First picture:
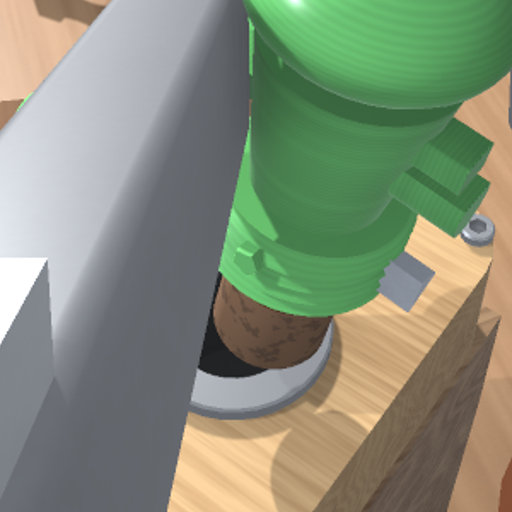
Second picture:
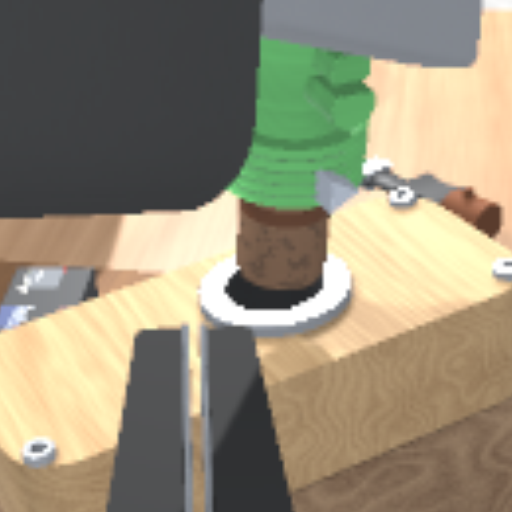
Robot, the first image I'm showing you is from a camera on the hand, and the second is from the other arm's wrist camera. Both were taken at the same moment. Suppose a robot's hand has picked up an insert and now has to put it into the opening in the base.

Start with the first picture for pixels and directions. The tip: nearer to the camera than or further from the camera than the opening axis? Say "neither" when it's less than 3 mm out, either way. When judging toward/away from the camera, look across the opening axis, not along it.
nearer

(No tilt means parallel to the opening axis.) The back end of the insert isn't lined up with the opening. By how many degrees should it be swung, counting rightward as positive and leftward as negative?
-10.0°

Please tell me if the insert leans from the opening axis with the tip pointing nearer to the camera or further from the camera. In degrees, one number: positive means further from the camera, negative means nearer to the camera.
0.7

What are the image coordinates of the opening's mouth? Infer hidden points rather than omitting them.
x=235, y=321

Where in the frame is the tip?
x=269, y=320

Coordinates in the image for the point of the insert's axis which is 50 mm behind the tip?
x=348, y=92

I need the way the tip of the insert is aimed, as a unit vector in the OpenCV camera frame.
[-0.23, 0.75, 0.62]

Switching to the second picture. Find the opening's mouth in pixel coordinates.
x=274, y=284

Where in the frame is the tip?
x=280, y=265

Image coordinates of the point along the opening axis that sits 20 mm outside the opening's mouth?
x=264, y=197

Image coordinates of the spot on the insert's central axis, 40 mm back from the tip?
x=292, y=81

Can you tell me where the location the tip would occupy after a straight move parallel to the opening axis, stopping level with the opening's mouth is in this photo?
x=285, y=303

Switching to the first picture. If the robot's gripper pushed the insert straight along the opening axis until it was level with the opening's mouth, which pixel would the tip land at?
x=267, y=354

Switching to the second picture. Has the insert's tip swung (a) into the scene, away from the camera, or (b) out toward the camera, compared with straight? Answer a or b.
a
